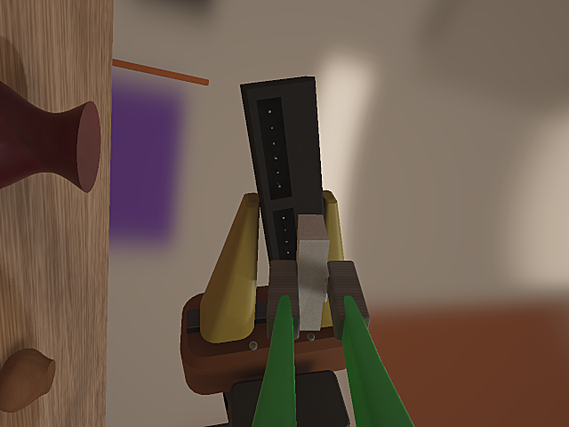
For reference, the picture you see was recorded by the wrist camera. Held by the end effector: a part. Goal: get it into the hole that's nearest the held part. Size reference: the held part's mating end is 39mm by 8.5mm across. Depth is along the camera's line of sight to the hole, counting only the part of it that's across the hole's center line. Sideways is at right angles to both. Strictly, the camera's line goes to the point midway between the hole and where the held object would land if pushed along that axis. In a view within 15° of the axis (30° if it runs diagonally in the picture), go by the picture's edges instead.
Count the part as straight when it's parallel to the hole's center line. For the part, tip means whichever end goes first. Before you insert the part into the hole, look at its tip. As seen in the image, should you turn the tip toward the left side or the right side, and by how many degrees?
The left side, 12 degrees
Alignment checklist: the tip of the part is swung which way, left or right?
right
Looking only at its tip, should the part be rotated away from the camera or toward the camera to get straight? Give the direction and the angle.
Away from the camera, 2°
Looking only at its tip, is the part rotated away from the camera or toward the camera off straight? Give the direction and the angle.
Toward the camera, 2°
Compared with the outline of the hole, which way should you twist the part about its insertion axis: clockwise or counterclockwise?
Twist it counterclockwise.
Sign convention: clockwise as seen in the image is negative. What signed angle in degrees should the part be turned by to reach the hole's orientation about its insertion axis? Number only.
7
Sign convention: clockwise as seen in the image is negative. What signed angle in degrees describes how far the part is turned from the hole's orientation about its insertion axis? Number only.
-7
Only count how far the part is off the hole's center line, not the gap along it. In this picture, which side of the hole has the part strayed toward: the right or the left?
It has strayed toward the right.
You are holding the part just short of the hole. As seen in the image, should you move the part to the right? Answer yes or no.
No
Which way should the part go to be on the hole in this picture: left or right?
left
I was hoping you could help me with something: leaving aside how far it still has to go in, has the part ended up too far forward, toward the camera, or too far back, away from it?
forward
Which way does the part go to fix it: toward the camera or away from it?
Away from the camera, 7.4 mm.
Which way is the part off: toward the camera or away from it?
Toward the camera, 7.4 mm.
